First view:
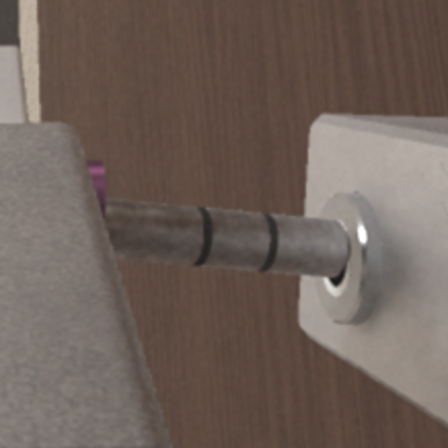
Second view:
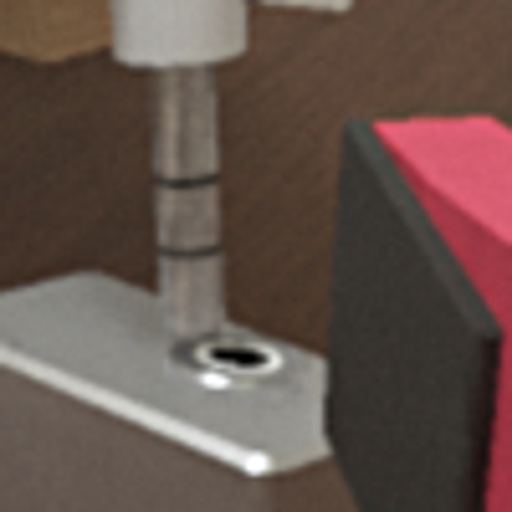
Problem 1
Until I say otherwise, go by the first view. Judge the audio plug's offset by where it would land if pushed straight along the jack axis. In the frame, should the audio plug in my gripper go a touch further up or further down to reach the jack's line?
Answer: down

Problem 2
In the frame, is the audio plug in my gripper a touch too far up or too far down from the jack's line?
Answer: up

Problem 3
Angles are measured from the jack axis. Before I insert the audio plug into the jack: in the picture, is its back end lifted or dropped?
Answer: Lifted

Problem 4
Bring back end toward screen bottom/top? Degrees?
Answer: Toward screen bottom, 3°

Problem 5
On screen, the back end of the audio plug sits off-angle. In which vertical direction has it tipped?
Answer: Up

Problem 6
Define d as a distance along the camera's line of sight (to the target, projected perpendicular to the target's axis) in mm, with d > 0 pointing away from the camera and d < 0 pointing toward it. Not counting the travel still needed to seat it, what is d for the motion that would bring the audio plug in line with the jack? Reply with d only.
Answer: 4.9

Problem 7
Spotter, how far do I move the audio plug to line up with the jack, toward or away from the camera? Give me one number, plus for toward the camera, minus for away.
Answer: -4.9 mm

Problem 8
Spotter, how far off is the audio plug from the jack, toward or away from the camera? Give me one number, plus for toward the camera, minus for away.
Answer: +4.9 mm

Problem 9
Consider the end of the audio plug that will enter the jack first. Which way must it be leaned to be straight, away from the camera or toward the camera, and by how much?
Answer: Toward the camera, 7°
